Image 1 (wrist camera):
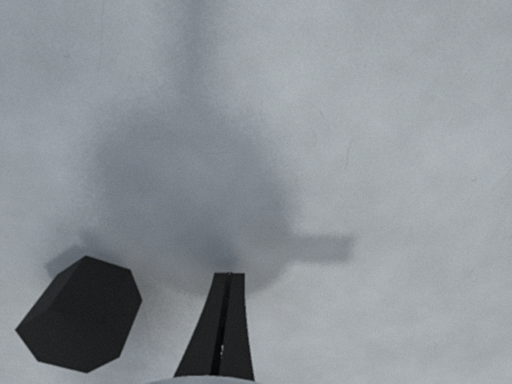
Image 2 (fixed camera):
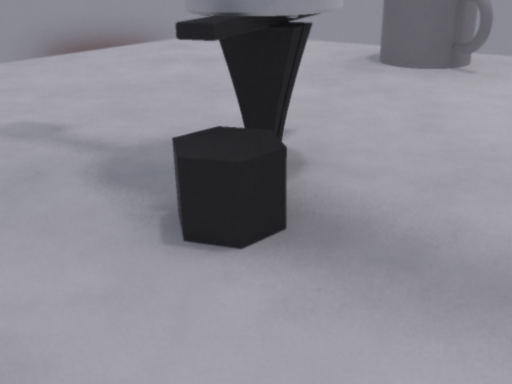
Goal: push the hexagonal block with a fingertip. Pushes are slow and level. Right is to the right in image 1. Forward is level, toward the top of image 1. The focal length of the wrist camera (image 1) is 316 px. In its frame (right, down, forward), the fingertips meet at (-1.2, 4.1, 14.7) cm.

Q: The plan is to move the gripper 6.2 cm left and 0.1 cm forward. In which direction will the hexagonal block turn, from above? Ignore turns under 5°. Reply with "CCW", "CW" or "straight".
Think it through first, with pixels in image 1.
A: The push goes from (229, 280) to (96, 277).
In image 1, it goes mostly left.
The center of mass is at (86, 313). Projected to the push's height, it's at (94, 299).
The push's line passes above the center of mass.
Pushing left, above the center of mass, turns it counterclockwise.
Answer: CCW

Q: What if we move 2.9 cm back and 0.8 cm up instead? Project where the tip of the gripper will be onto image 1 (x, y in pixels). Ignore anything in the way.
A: (231, 335)
